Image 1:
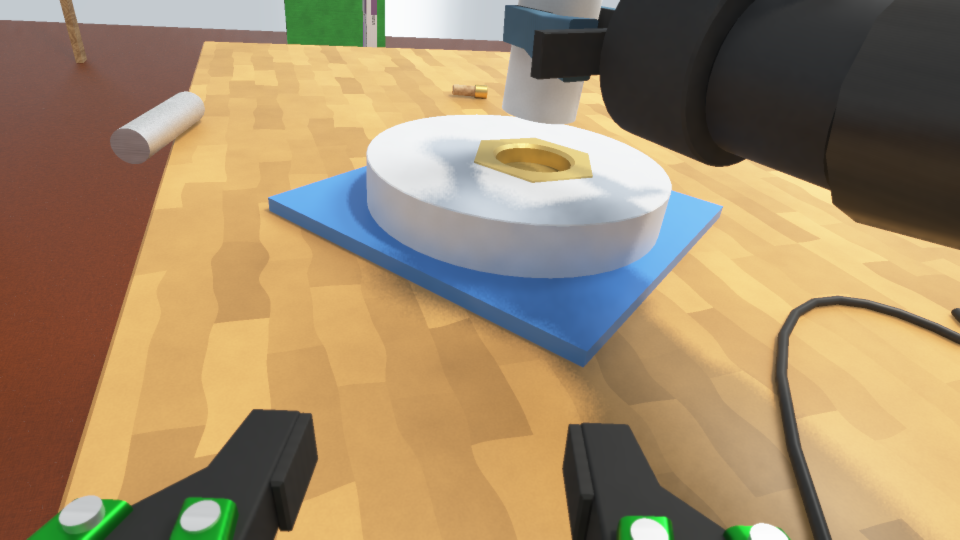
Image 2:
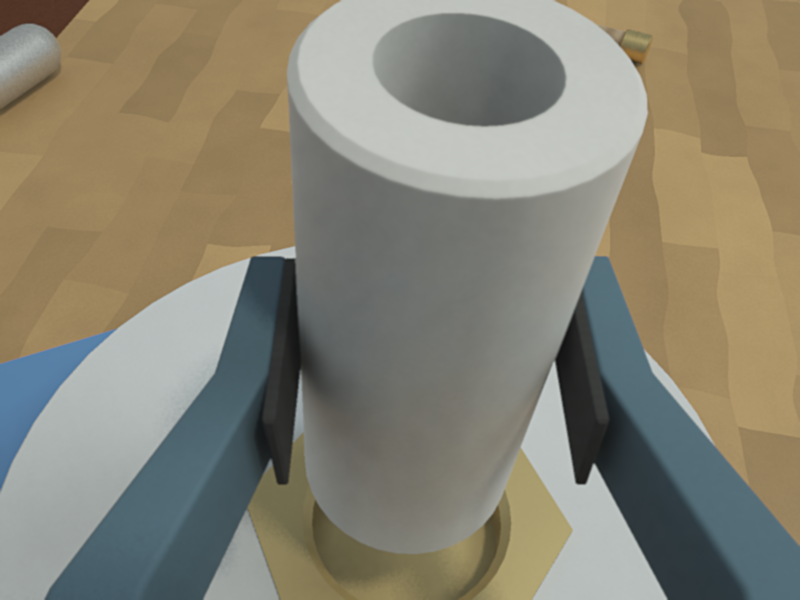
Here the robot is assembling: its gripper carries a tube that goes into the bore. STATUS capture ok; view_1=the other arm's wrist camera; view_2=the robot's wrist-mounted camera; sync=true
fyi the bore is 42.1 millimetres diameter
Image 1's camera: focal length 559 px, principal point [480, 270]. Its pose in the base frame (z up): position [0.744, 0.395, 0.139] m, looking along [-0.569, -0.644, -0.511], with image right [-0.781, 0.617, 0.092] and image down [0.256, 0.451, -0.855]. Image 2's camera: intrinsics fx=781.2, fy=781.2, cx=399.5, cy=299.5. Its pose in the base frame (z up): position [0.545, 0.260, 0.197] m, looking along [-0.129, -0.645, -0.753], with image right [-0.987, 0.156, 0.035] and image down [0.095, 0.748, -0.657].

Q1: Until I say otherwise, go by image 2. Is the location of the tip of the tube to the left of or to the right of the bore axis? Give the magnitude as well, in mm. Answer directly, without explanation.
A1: left, 1 mm
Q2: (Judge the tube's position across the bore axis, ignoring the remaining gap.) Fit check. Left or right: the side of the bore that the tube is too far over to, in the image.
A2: Left
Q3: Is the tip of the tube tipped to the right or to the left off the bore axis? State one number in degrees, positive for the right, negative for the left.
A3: -2
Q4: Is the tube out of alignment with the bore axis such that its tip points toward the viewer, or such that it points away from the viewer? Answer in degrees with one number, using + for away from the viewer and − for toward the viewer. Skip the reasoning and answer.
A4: 1
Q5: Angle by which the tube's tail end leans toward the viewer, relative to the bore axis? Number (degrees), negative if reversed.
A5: 1
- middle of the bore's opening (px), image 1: [533, 157]
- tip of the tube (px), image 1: [538, 112]
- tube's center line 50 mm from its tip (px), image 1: [558, 11]
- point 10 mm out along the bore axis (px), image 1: [536, 139]
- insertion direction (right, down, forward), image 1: [-0.09, 0.85, 0.51]
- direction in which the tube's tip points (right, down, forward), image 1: [-0.14, 0.85, 0.51]
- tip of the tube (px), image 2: [406, 455]
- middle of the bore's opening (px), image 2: [407, 512]
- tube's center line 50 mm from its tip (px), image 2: [433, 291]
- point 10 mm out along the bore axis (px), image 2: [409, 491]
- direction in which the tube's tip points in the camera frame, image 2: [-0.07, 0.64, 0.77]
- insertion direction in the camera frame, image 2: [-0.03, 0.66, 0.75]
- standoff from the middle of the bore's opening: 25 mm
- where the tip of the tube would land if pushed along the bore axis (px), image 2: [402, 512]
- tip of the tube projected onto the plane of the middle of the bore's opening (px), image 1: [532, 157]
